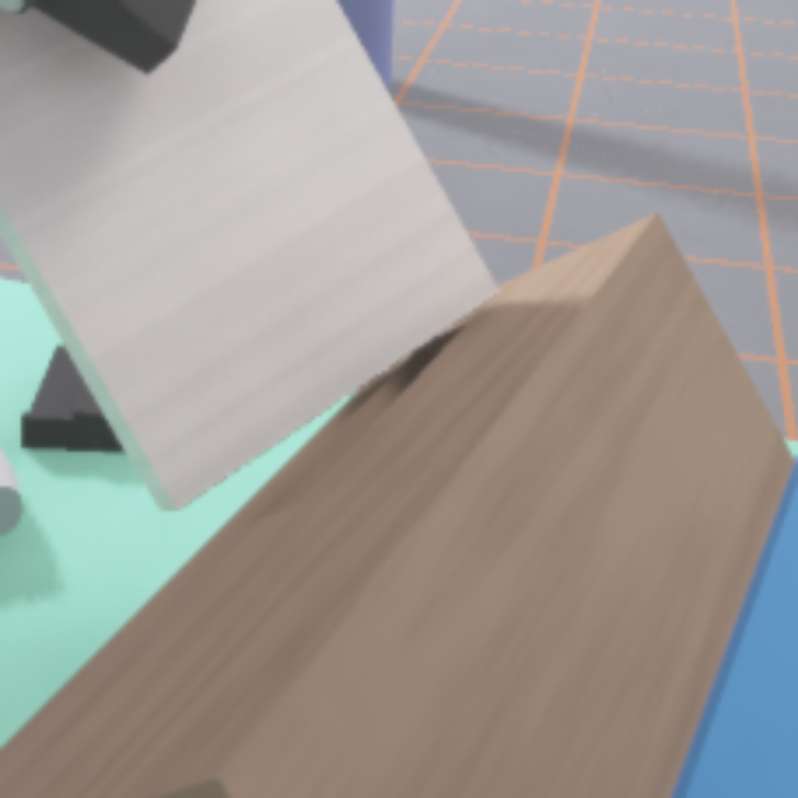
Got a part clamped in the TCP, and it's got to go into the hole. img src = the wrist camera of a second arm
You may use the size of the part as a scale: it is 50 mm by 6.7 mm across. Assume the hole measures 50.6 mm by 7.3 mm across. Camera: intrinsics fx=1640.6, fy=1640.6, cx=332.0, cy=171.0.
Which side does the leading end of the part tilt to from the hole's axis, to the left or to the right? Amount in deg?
0.0°

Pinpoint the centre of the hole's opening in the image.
(368, 413)

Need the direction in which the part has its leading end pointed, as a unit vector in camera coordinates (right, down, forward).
[0.49, 0.87, 0.05]

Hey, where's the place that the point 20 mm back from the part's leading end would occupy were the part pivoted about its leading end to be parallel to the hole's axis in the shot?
(255, 254)

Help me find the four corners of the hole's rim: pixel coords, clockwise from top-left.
(422, 343), (468, 322), (299, 503), (244, 525)

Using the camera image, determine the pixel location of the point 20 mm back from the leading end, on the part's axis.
(255, 254)

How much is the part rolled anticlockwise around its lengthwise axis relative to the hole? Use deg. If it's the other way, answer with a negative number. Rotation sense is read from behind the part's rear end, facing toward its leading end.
-34.6

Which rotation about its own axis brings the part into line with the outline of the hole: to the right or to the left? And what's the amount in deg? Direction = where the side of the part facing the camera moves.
right, 34.6°

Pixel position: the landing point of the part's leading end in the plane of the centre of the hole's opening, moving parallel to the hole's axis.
(342, 407)

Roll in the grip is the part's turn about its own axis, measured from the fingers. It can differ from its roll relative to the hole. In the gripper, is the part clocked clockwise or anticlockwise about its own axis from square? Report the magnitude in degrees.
clockwise, 11.8°

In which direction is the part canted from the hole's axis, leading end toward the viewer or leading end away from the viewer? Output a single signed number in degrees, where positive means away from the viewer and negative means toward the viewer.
0.0

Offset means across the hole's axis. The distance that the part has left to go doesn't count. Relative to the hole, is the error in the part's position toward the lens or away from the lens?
Away from the lens

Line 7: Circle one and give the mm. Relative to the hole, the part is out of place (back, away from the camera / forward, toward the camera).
Back, away from the camera, 12 mm

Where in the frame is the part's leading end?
(337, 397)

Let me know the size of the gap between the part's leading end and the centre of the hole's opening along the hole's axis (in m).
0.001 m
